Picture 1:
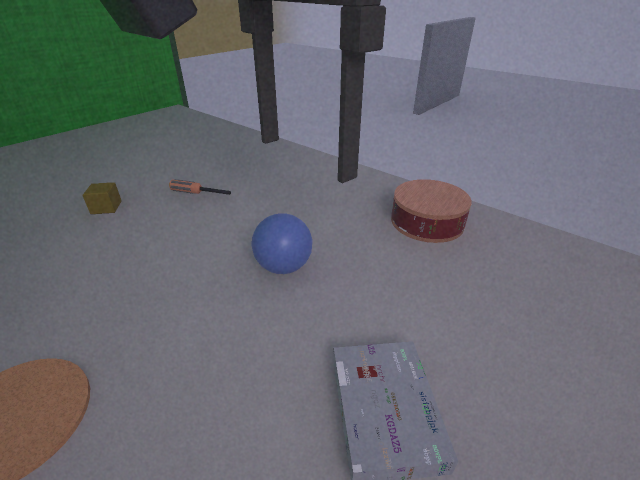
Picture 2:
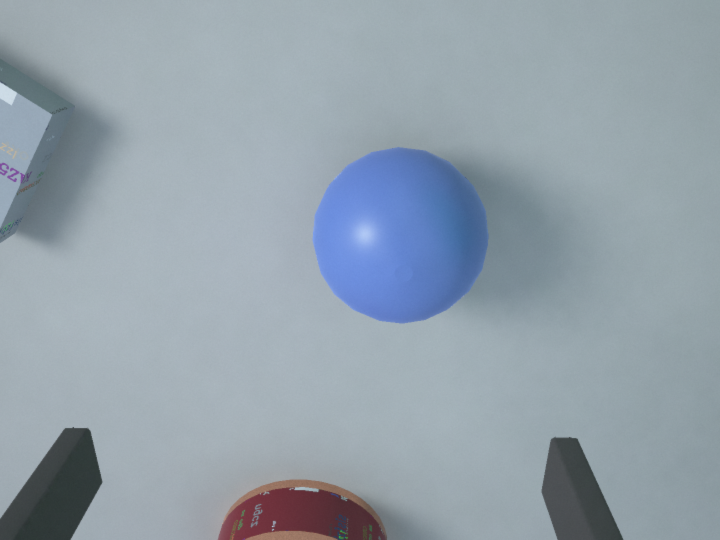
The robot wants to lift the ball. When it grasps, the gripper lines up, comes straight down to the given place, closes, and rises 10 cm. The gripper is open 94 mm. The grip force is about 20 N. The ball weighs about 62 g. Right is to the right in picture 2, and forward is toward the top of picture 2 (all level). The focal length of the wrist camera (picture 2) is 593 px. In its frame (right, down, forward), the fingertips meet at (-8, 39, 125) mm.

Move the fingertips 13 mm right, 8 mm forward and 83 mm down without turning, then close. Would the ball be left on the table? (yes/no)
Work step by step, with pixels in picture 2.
Open fingertips: (239, 260) and (522, 264)
Their height above the table: 35 mm
Way in: clear.
The fingers overlap it by 23 mm from their tips.
Width at the pads: 56 mm
Once gripped, the pads press on it about 10° from head-on.
Weight: about 62 g
Center of mass: (399, 236), 7 mm horizontally from the middle of where it's gripped
The pads can hold that.
Answer: no

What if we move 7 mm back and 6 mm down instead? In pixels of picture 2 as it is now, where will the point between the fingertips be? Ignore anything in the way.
(323, 462)
